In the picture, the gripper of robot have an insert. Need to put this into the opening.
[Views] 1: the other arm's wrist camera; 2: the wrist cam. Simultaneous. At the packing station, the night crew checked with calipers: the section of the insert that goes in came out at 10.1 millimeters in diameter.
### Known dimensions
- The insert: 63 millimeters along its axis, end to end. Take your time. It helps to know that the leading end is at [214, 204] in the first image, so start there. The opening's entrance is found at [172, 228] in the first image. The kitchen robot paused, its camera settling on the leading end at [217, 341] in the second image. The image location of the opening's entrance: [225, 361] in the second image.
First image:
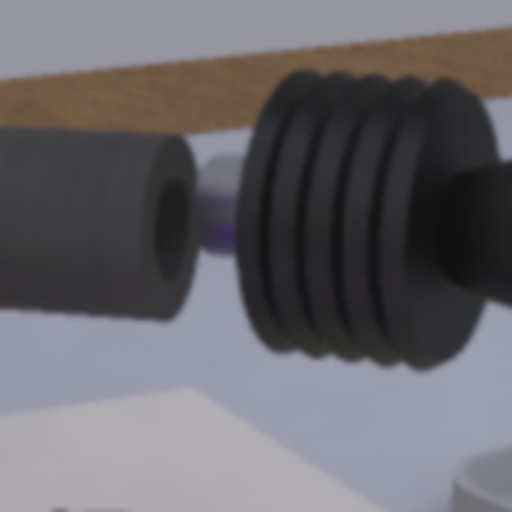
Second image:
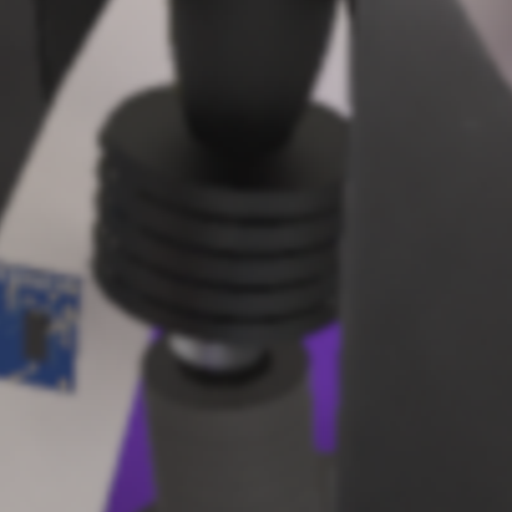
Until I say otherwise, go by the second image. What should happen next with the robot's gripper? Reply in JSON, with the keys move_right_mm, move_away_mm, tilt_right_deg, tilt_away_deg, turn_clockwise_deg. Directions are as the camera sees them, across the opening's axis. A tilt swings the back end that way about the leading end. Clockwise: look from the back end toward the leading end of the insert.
{"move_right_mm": 0.6, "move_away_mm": 2.5, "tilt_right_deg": -8, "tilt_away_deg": 1, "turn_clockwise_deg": 0}
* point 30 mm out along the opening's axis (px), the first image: [473, 247]
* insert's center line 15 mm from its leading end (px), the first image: [355, 217]
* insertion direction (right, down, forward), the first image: [-0.94, -0.06, 0.33]
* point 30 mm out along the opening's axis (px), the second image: [207, 112]
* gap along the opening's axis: 4.3 mm
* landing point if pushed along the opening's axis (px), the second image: [220, 374]
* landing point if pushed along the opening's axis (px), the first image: [172, 201]
